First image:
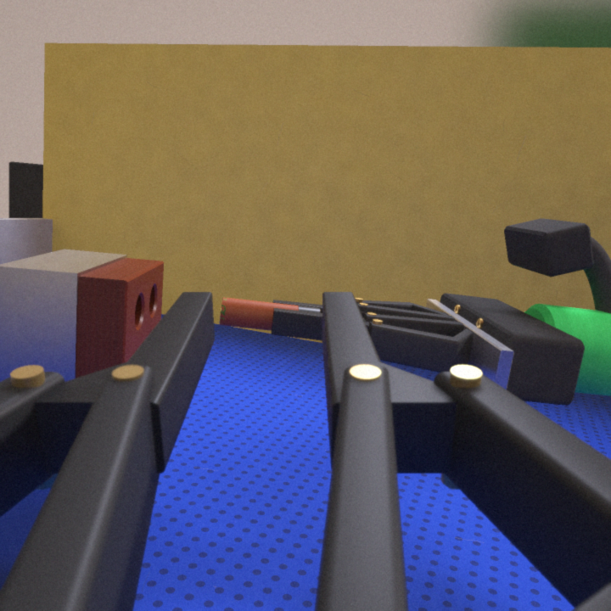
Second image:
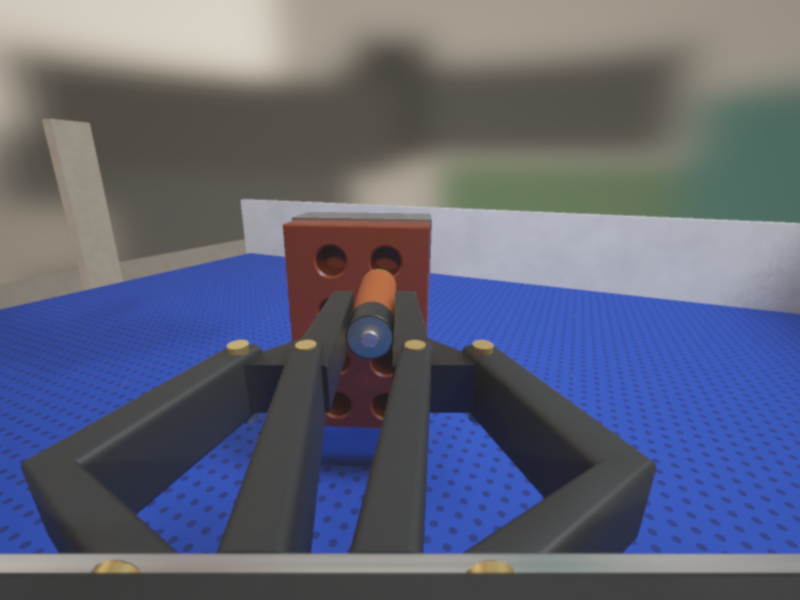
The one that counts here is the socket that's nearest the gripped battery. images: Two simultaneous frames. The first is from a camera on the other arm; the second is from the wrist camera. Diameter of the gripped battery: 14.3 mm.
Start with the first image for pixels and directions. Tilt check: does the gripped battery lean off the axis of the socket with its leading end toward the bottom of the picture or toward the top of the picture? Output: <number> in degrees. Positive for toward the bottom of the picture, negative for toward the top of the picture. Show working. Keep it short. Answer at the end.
Leading end at x=221, y=311
20 mm back along its center line: x=260, y=315
If it were straight, that would be at x=260, y=314
The difference has a component of 0.9 px toward the bottom of the picture
At about 1.96 px/mm, that's 0.9 / 1.96 = 0.5 mm
Its rear end leans asin(0.5 / 20) = 1° that way, so its leading end points toward the top of the picture
Final answer: -1
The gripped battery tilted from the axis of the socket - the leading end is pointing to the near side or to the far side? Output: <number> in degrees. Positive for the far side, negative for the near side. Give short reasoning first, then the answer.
If it were straight, the gripped battery would be seen about 84° from end-on
It's seen about 87° from end-on
Its rear end leans 87 - 84 = 3° to the far side, so its leading end points to the near side
Final answer: -3
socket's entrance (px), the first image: x=153, y=300
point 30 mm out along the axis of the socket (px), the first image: x=213, y=305
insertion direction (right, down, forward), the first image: [-1.00, -0.09, -0.04]
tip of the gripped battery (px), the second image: x=378, y=285
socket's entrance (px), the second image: x=385, y=262
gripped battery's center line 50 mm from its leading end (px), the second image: x=369, y=337
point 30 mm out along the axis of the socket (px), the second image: x=379, y=277
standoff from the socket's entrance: 34.1 mm
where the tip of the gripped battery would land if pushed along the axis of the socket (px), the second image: x=385, y=267
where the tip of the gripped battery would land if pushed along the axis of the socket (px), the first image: x=153, y=305
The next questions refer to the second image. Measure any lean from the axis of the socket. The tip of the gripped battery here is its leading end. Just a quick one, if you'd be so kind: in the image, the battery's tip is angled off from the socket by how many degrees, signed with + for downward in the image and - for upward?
-2°
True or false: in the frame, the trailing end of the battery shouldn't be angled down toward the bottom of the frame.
True
